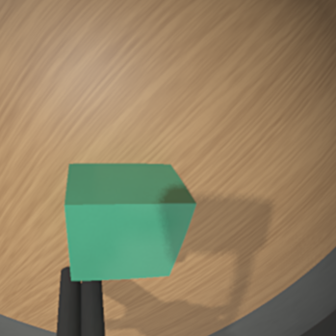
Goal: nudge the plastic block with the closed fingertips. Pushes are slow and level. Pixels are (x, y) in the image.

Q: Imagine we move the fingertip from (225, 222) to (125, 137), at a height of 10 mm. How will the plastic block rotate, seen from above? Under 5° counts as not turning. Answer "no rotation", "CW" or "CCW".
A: CCW
